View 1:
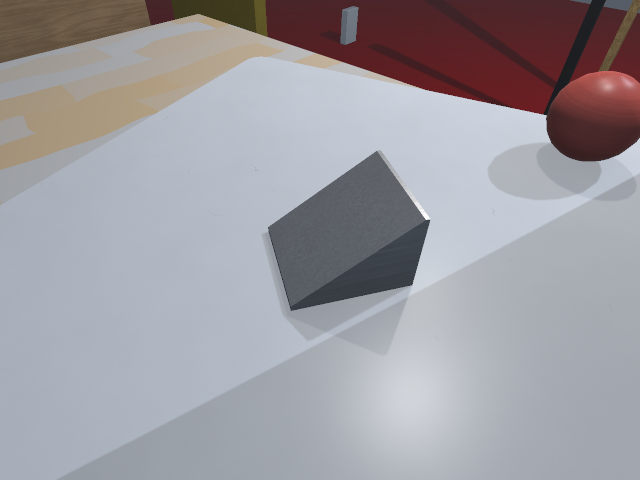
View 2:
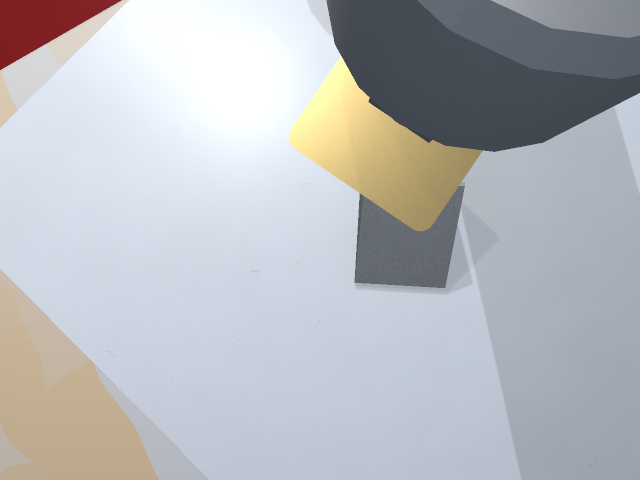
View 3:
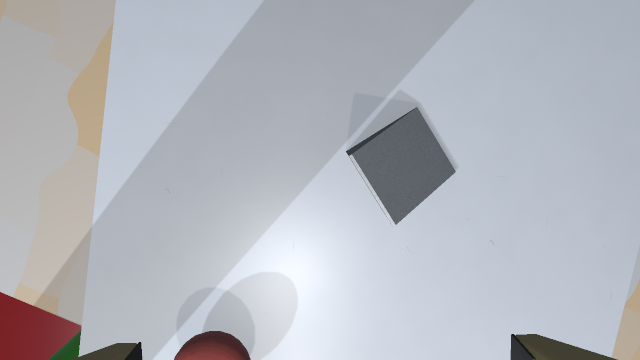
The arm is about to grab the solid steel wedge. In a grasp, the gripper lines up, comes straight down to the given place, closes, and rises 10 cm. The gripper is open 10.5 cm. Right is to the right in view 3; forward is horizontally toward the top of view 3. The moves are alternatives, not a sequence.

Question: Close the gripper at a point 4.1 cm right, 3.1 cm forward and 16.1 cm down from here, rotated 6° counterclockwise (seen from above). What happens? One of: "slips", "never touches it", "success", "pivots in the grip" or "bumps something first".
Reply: never touches it

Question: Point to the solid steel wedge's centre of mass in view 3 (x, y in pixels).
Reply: [393, 169]

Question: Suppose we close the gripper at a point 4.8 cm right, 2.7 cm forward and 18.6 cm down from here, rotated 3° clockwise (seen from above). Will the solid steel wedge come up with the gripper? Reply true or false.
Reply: false
